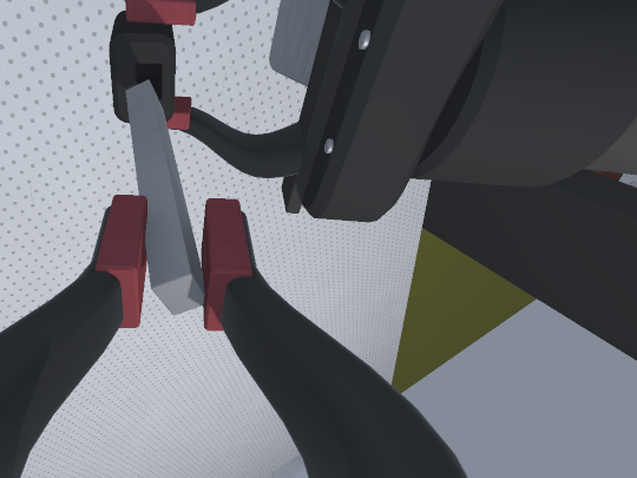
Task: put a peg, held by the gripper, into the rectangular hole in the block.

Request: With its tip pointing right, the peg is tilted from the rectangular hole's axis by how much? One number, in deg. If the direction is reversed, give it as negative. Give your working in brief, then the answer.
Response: Tip at [144, 100]
50 mm back along its center line: [165, 207]
If it were straight, that would be at [143, 195]
The difference has a component of 21.5 px right
At about 4.45 px/mm, that's 21.5 / 4.45 = 4.8 mm
Its rear end leans asin(4.8 / 50) = 6° that way, so its tip points left
Answer: -6

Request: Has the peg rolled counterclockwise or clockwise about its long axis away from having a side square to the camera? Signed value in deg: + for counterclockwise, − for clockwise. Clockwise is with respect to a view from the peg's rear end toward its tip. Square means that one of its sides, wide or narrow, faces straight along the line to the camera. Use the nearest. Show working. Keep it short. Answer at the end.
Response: Across its tip, its midline runs from [133, 105] to [156, 95]
Square to the camera, that would run from [132, 102] to [157, 98]
So it's rolled about 15° counterclockwise
Answer: 15

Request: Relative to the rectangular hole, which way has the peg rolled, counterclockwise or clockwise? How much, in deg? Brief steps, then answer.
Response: Across its tip, its midline runs from [133, 105] to [156, 95]
Matched to the rectangular hole, that would run from [132, 100] to [157, 100]
So it's rolled about 24° counterclockwise
Answer: counterclockwise, 24°

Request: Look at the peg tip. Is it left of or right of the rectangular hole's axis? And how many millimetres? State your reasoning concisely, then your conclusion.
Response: Tip at [144, 100], rectangular hole at [149, 82]
Gap along the axis ≈ 10.5 mm
Pushed straight in, it lands at [145, 87]
Its miss has a component of 4.0 px left
Scale that way ≈ 3.07 px/mm
Offset = 4.0 / 3.07 = 1.3 mm
Answer: left, 1.3 mm

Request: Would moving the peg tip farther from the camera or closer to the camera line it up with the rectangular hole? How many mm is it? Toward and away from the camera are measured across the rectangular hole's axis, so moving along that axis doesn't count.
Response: closer, 1.6 mm

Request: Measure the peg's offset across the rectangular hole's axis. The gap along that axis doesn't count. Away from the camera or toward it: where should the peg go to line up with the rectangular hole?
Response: Toward it

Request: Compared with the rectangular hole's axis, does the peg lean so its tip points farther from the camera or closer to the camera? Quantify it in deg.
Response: closer, 4°

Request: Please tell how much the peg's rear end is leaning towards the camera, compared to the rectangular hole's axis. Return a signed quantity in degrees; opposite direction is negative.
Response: -4

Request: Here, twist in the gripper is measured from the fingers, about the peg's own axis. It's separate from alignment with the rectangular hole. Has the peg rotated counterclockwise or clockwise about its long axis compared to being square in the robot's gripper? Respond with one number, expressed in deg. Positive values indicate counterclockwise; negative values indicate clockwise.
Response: 24
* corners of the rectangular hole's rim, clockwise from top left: [135, 63], [161, 64], [161, 99], [137, 99]
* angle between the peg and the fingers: 12°
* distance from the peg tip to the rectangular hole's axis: 2.1 mm
